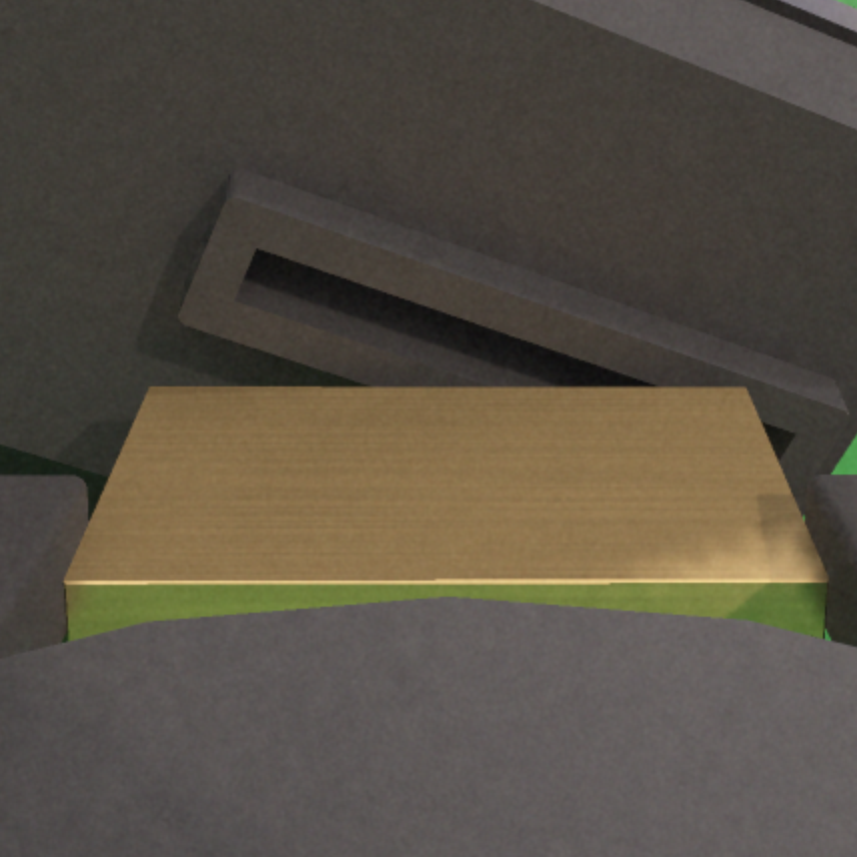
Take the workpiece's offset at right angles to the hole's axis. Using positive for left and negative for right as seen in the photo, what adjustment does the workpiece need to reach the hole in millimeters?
-8.6 mm
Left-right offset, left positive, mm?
8.6 mm
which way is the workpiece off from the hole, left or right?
left
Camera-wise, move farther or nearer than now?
Nearer
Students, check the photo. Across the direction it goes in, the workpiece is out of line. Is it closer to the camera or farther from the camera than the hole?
Farther
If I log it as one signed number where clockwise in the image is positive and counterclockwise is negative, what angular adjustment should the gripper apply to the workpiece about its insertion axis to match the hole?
22.9°
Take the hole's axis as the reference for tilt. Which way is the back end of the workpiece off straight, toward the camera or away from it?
Toward the camera, by 11.6°.
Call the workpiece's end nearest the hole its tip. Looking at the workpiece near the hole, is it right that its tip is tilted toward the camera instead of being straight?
No
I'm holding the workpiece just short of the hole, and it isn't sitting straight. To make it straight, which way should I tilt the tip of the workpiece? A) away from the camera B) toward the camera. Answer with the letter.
B
